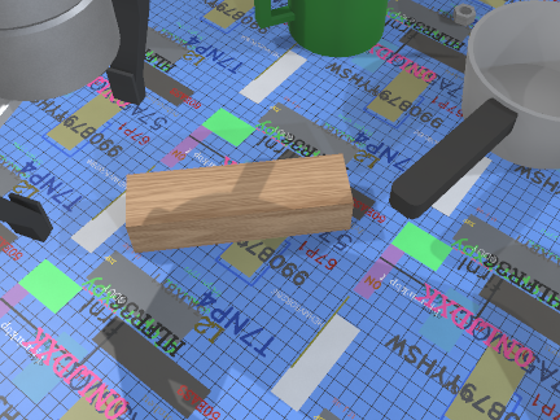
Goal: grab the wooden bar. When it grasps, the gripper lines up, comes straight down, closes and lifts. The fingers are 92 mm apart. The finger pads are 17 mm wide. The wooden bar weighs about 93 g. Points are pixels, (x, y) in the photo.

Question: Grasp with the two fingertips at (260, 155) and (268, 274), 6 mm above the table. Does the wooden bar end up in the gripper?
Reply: Yes
